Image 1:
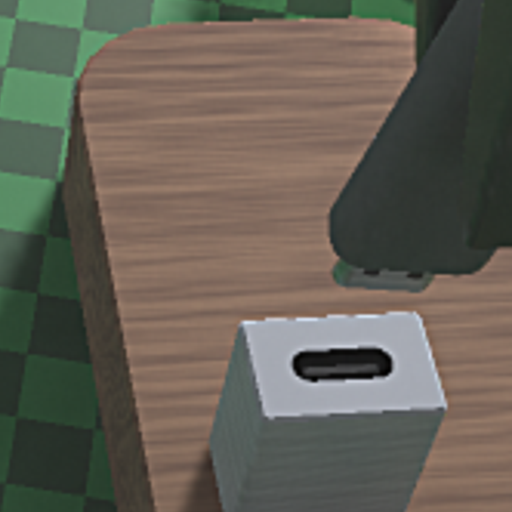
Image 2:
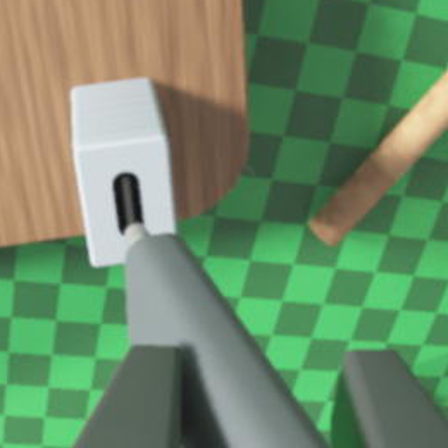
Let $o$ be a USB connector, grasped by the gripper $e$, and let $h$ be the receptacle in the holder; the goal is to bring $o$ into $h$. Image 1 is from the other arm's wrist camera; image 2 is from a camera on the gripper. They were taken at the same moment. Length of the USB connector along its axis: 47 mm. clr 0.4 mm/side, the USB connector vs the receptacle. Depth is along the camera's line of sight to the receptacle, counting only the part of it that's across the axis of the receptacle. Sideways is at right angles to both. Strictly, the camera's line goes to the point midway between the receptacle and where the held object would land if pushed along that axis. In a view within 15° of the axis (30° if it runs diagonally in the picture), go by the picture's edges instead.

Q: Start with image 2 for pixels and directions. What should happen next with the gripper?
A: Swing the USB connector's back end 11° left and 3° farther from the camera, pivoting on its tip. Turn it 5° counterclockwise, as seen from its back end. Shift the USB connector 0.7 mm farther from the camera. Then push it straight in.
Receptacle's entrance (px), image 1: (342, 364)
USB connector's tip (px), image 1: (379, 277)
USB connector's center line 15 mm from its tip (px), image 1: (439, 191)
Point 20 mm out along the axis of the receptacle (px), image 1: (390, 219)
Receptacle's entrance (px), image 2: (128, 205)
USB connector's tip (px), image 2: (136, 258)
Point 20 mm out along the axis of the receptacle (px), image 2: (143, 307)
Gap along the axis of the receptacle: 12.3 mm
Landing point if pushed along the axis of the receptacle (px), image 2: (127, 200)
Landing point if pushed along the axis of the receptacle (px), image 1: (350, 363)
